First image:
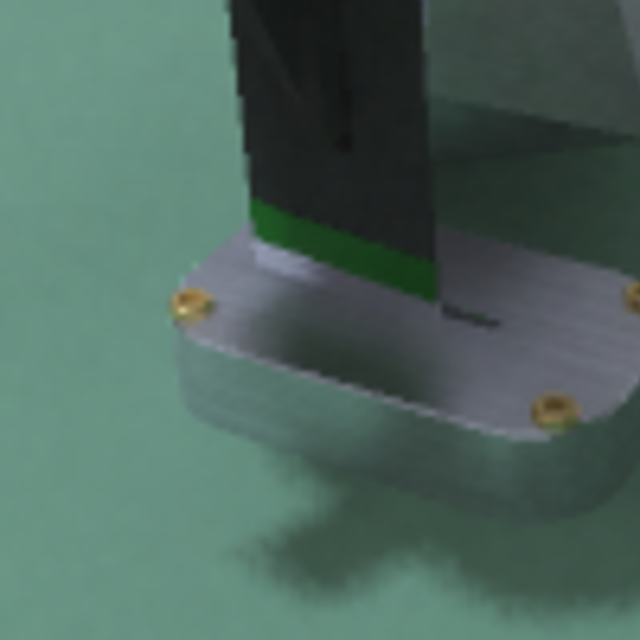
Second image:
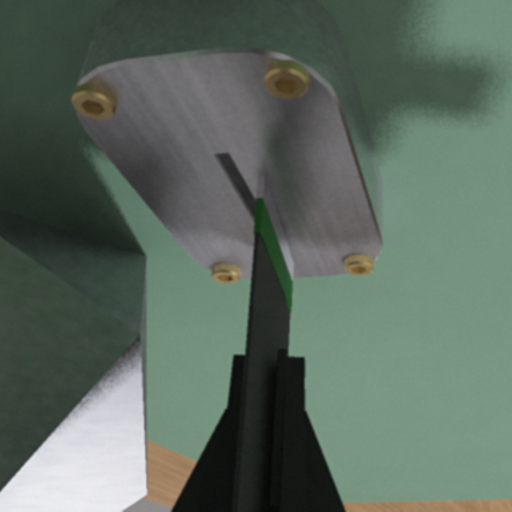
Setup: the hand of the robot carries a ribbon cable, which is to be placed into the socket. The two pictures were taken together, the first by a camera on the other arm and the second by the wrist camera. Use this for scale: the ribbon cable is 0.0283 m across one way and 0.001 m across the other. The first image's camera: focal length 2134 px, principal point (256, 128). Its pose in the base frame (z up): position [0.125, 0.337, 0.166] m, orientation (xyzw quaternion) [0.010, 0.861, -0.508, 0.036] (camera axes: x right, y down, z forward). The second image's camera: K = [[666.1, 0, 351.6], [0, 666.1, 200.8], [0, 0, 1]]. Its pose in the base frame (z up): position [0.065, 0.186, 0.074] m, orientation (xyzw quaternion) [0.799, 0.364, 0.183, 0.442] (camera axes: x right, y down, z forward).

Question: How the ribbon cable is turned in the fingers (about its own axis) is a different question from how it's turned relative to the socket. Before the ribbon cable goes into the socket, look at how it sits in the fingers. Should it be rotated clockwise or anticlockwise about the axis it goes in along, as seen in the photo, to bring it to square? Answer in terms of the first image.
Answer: It should be rotated clockwise.

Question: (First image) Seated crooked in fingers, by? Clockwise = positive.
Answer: -12°

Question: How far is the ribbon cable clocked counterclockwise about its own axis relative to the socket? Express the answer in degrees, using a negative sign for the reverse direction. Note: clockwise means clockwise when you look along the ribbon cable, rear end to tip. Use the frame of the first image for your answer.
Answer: -6

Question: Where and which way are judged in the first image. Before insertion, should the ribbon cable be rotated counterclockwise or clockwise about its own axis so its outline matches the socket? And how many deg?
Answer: 6 degrees counterclockwise

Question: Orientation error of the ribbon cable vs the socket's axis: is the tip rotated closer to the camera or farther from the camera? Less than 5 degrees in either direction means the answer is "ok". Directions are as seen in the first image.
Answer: ok

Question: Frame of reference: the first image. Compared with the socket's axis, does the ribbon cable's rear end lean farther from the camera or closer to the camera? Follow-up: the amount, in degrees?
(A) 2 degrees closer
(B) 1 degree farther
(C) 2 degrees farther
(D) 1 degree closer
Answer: A

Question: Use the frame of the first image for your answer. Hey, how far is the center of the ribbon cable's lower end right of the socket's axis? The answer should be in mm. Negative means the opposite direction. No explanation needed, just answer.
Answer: -5.9

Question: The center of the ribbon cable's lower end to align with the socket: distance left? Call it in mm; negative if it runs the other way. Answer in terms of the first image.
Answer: -5.9
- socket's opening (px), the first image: (393, 295)
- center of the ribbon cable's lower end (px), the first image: (346, 294)
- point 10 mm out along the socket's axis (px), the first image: (389, 228)
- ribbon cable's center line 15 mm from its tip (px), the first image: (337, 194)
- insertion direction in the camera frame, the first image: [0.07, 0.87, 0.48]
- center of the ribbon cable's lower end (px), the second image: (277, 224)
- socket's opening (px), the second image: (252, 207)
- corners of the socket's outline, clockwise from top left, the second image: (215, 155), (227, 153), (282, 249), (272, 249)
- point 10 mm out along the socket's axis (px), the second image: (245, 260)
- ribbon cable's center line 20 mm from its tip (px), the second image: (271, 335)
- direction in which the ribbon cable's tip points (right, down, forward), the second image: [-0.01, -0.84, 0.55]
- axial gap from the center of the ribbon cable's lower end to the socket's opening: 0.4 mm
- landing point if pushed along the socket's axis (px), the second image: (278, 221)
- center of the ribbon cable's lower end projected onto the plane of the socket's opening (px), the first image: (346, 297)
